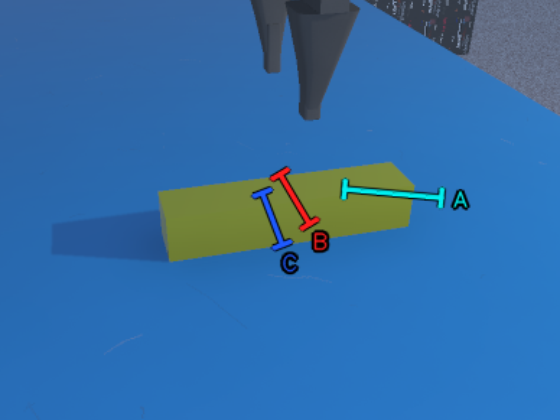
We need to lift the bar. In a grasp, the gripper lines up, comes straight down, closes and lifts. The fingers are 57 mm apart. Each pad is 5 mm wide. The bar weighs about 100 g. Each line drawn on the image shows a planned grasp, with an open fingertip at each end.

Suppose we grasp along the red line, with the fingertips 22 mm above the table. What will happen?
It's held firmly, and lifts cleanly.
